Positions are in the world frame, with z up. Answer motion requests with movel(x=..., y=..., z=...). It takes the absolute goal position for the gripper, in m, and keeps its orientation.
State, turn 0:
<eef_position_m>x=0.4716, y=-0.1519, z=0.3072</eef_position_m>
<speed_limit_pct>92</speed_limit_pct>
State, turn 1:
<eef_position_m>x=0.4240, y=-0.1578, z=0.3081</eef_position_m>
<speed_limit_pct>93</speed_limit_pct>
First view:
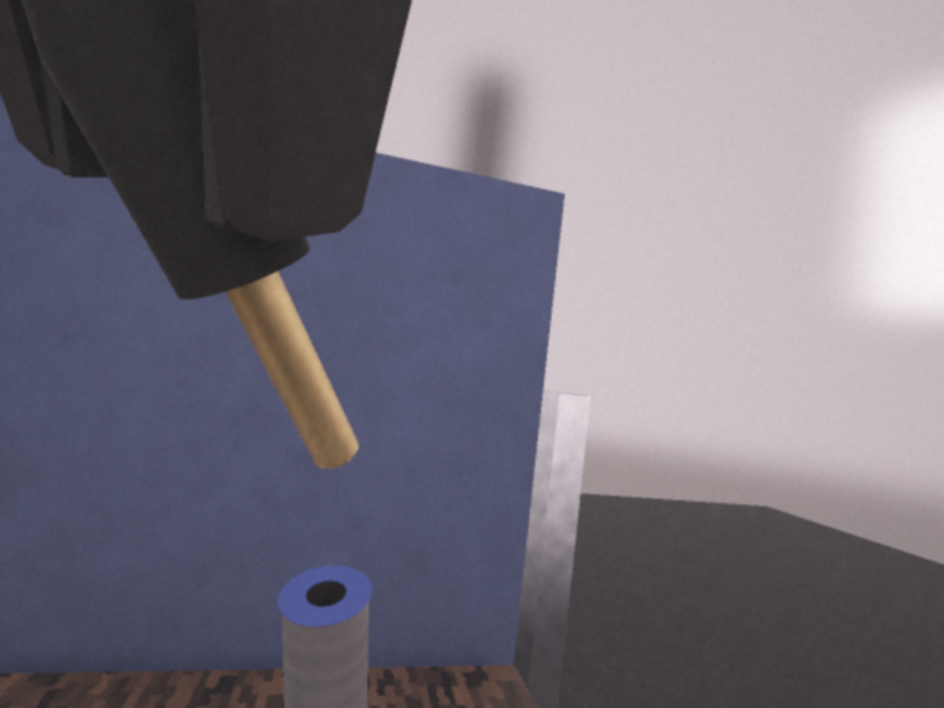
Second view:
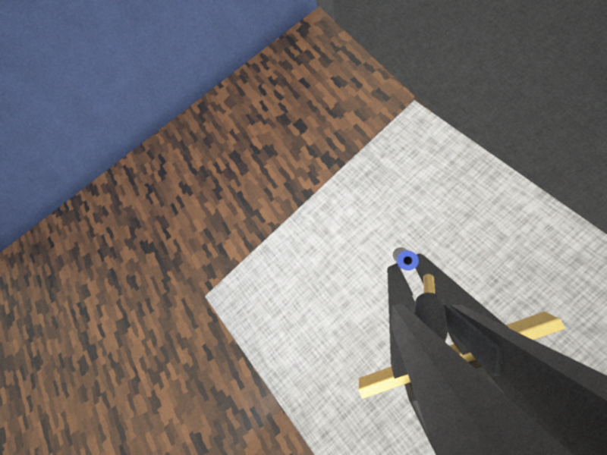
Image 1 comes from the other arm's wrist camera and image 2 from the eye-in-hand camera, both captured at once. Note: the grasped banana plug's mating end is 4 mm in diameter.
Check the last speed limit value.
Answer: 93%
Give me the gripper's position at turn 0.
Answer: x=0.4716, y=-0.1519, z=0.3072
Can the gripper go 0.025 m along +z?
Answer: movel(x=0.4240, y=-0.1578, z=0.3331)
